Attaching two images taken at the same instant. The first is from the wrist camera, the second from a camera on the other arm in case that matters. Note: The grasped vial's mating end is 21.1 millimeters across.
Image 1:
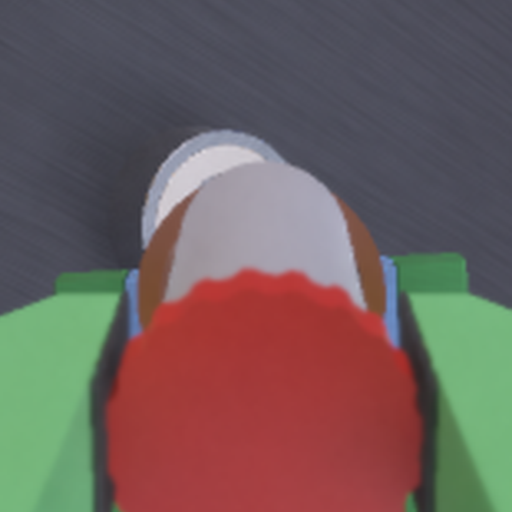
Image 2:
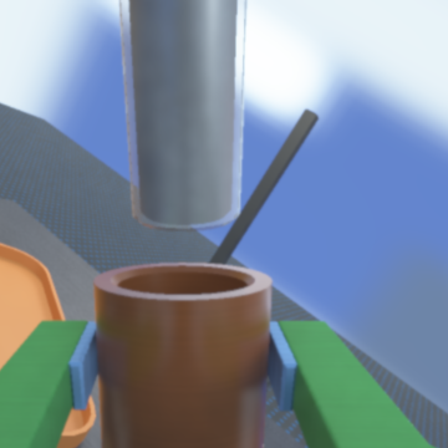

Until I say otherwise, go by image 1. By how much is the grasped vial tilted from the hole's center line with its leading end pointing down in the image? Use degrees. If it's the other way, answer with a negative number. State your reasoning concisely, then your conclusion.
Leading end at [264, 243]
50 mm back along its center line: [263, 363]
If it were straight, that would be at [268, 258]
The difference has a component of 105.4 px down in the image
At about 10.62 px/mm, that's 105.4 / 10.62 = 9.9 mm
Its back end leans asin(9.9 / 50) = 11° that way, so its leading end points up in the image
=> -11

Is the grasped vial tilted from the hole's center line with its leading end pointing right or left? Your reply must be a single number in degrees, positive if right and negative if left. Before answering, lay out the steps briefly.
Leading end at [264, 243]
50 mm back along its center line: [263, 363]
If it were straight, that would be at [268, 258]
The difference has a component of 4.1 px left
At about 10.57 px/mm, that's 4.1 / 10.57 = 0.4 mm
Its back end leans asin(0.4 / 50) = 0° that way
=> 0

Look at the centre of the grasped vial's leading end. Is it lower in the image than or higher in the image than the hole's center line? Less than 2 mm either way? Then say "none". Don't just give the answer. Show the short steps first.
Leading end at [264, 243], hole at [261, 297]
Gap along the axis ≈ 10.8 mm
Pushed straight in, it lands at [263, 241]
Its miss has a component of 56.6 px up in the image
Scale that way ≈ 7.55 px/mm
Offset = 56.6 / 7.55 = 7.5 mm
=> higher

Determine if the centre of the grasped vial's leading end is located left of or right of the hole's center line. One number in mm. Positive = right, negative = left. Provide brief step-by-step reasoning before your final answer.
Leading end at [264, 243], hole at [261, 297]
Gap along the axis ≈ 10.8 mm
Pushed straight in, it lands at [263, 241]
Its miss has a component of 1.9 px right
Scale that way ≈ 7.5 px/mm
Offset = 1.9 / 7.5 = 0.3 mm
=> 0.3
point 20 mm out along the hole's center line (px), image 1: [262, 308]
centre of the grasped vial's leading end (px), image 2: [185, 216]
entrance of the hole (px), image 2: [182, 278]
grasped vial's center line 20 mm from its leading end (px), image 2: [184, 108]
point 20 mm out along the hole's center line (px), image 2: [182, 168]
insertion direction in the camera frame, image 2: [0.00, 0.96, 0.27]
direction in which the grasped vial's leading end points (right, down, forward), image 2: [0.02, 0.89, 0.45]
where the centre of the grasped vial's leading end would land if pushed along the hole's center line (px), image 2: [185, 270]

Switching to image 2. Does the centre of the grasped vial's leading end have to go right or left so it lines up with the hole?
left
